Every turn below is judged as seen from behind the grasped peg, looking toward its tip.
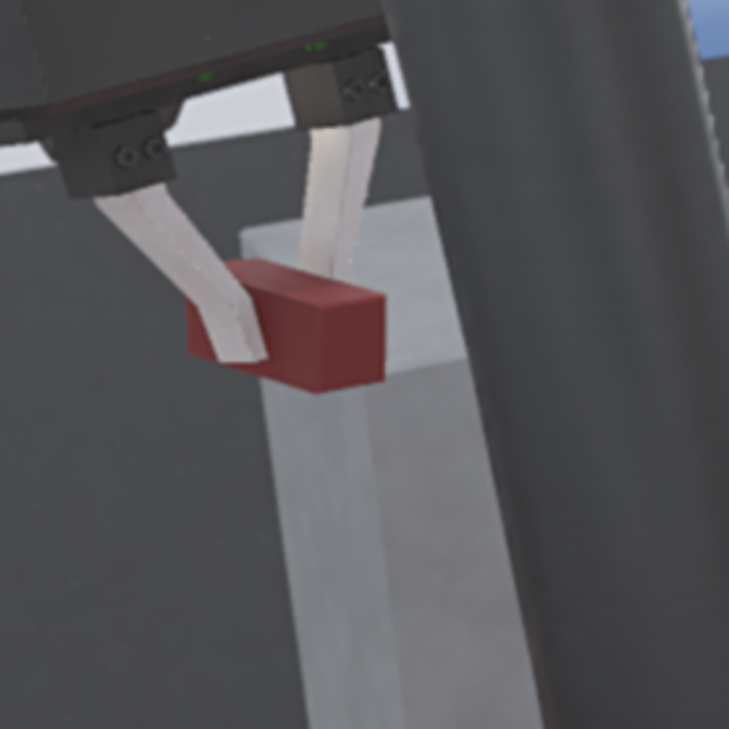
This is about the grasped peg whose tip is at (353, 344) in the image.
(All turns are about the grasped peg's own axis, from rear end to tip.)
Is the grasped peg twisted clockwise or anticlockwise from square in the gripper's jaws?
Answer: Anticlockwise

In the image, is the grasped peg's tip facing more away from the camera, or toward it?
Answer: Toward
